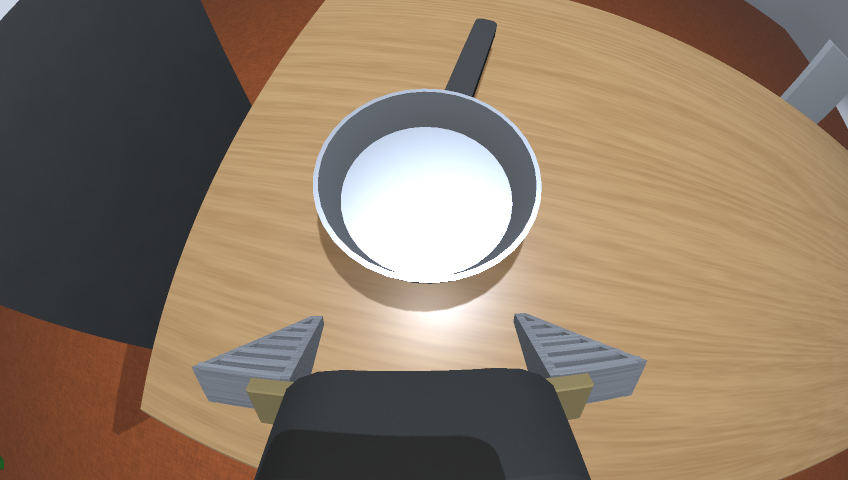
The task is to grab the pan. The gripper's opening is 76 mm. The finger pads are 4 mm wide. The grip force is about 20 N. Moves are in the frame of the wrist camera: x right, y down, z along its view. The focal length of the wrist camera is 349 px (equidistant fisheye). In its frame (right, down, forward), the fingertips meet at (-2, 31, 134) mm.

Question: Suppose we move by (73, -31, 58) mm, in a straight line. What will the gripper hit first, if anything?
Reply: Nothing

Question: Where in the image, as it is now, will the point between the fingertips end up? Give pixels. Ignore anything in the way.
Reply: (547, 241)

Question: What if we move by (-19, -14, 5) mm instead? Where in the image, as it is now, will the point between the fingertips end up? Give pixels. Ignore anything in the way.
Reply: (372, 282)

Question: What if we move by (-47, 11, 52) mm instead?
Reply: (336, 317)
